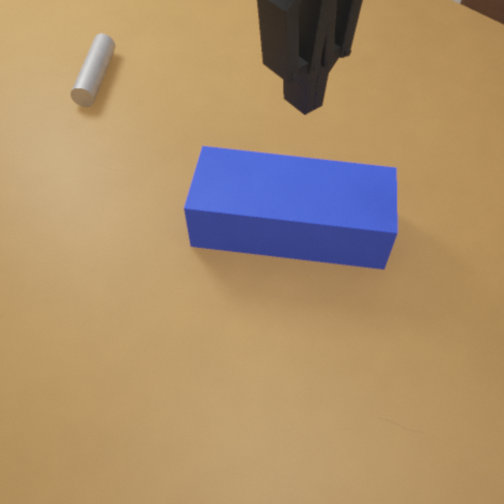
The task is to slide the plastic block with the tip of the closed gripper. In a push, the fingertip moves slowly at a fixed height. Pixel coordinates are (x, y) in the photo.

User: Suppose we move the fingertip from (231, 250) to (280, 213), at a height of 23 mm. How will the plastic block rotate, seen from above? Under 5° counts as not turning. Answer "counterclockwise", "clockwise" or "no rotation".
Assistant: clockwise
